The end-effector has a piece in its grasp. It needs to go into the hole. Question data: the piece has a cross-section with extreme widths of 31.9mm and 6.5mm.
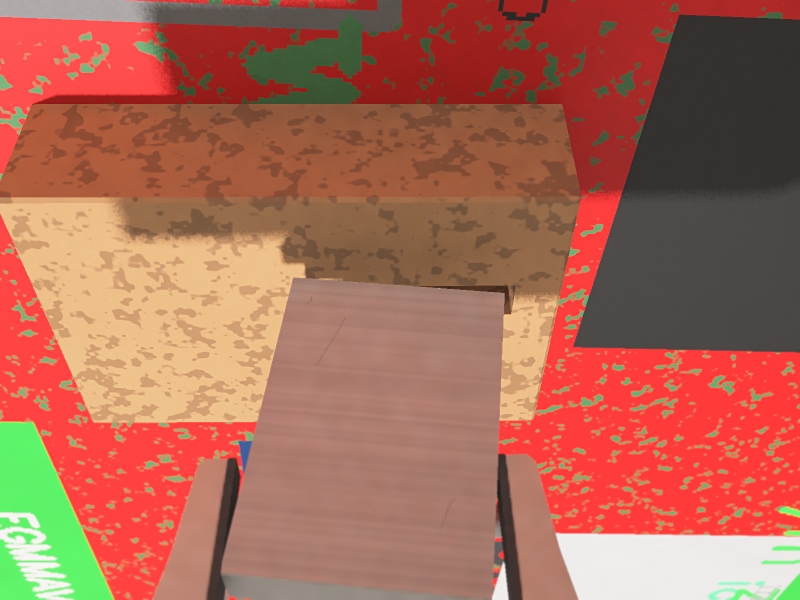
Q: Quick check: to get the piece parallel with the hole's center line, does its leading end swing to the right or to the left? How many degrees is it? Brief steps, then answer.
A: Leading end at (398, 298)
30 mm back along its center line: (373, 469)
If it were straight, that would be at (400, 470)
The difference has a component of 26.9 px to the left
At about 7.62 px/mm, that's 26.9 / 7.62 = 3.5 mm
Its rear end leans asin(3.5 / 30) = 7° that way, so its leading end points to the right
=> 7° left
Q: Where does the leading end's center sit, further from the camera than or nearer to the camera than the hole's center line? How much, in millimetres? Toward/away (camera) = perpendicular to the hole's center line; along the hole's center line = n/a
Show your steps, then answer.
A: Leading end at (398, 298), hole at (414, 300)
Gap along the axis ≈ 6.9 mm
Pushed straight in, it lands at (397, 265)
Its miss has a component of 35.6 px nearer to the camera
Scale that way ≈ 4.14 px/mm
Offset = 35.6 / 4.14 = 8.6 mm
=> 8.6 mm nearer
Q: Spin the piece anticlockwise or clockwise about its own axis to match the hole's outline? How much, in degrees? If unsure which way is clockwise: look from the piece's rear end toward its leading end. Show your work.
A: Across its leading end, its midline runs from (295, 290) to (502, 306)
Matched to the hole, that would run from (295, 289) to (502, 307)
So it's rolled about 1° anticlockwise
=> 1° clockwise
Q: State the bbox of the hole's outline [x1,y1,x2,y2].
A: [313, 285, 515, 315]
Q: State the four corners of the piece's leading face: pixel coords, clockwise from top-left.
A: (293, 276), (504, 292), (501, 320), (297, 304)
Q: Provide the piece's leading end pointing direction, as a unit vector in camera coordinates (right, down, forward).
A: [0.11, -0.75, 0.65]
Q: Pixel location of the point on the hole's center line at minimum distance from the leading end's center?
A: (415, 333)
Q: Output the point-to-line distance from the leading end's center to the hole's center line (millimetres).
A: 9.0
